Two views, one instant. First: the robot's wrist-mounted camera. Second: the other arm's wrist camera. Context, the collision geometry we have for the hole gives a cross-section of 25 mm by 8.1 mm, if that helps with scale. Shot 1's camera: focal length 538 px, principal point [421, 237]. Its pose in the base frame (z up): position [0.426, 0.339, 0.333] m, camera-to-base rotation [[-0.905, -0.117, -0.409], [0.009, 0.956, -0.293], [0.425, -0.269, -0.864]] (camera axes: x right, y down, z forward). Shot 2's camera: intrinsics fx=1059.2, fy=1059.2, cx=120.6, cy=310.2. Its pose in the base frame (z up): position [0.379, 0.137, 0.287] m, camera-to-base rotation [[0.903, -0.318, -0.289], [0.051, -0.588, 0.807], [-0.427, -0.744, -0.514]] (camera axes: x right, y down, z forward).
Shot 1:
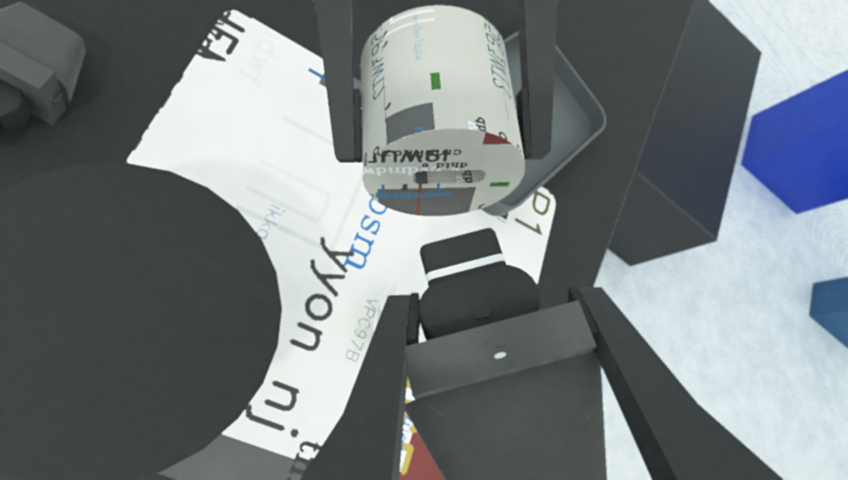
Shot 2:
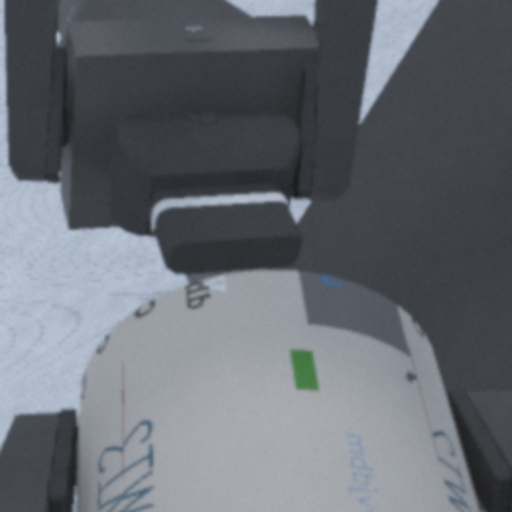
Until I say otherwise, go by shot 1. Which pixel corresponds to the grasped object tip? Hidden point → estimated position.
[456, 240]

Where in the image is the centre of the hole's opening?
[449, 177]

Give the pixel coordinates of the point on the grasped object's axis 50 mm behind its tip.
[505, 400]

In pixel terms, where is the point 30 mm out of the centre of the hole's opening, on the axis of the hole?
[456, 256]

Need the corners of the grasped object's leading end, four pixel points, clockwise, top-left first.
[419, 245], [492, 226], [492, 236], [421, 254]

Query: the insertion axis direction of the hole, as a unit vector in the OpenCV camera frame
[-0.06, -0.90, 0.43]

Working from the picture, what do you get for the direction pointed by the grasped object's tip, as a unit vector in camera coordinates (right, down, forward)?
[-0.24, -0.88, 0.42]

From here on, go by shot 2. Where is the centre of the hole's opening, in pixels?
[245, 396]

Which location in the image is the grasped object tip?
[235, 255]

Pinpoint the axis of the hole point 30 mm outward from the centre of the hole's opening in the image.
[231, 267]

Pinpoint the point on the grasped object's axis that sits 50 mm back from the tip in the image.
[172, 96]

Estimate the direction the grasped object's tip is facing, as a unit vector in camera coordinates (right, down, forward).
[0.18, 0.69, -0.70]

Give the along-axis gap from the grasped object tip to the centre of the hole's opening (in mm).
26.9 mm

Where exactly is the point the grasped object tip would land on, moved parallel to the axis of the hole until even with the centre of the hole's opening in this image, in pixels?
[249, 372]

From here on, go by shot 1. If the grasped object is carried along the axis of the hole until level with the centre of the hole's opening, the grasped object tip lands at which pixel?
[449, 167]

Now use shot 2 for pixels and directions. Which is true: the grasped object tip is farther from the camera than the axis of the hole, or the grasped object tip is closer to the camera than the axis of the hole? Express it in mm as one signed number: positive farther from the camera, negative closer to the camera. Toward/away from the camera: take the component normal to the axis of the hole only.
-5.6

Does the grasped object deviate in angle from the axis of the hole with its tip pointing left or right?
Right

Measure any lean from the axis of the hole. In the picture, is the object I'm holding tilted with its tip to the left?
No

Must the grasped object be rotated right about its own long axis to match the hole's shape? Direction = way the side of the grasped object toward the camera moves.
No

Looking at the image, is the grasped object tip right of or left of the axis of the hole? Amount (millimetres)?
Right, 1.0 mm

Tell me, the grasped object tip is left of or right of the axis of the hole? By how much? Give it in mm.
Right, 1.0 mm

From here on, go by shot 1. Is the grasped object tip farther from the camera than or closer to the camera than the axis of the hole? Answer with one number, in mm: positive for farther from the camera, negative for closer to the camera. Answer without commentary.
-5.7

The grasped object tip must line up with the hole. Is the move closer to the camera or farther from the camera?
Farther

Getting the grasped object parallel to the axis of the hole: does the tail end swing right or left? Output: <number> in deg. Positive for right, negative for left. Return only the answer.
-10
